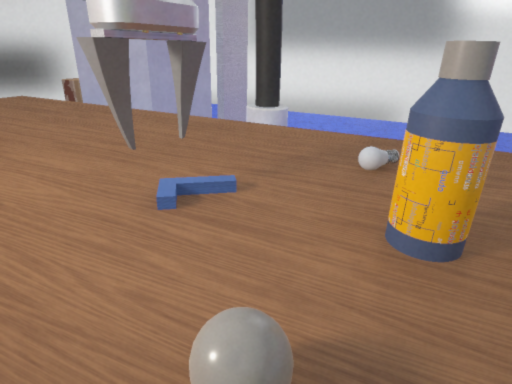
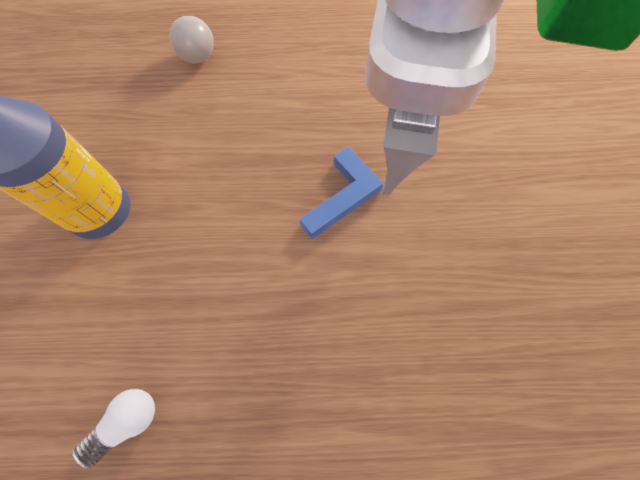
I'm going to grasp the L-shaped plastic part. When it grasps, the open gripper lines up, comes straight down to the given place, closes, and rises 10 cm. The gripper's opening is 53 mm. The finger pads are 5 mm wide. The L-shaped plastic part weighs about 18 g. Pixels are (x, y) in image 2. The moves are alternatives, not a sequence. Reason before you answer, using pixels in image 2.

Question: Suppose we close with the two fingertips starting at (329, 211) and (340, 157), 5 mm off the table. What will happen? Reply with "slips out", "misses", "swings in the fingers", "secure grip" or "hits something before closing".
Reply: Way in: a finger hits the L-shaped plastic part at (327, 207).
Answer: hits something before closing

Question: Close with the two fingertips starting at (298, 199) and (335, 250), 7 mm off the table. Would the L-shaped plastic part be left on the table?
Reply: Way in: clear.
The fingers overlap it by 6 mm from their tips.
Width at the pads: 15 mm
Once gripped, the pads press on it about 5° from head-on.
Weight: about 18 g
Center of mass: (344, 193), 36 mm horizontally from the middle of where it's gripped
The pads can hold that.
Answer: No.

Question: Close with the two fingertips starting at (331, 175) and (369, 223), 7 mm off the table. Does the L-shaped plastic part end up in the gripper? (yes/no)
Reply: Way in: clear.
The fingers overlap it by 6 mm from their tips.
Width at the pads: 15 mm
Once gripped, the pads press on it head-on.
Weight: about 18 g
Center of mass: (344, 193), 7 mm horizontally from the middle of where it's gripped
The pads can hold that.
Answer: yes
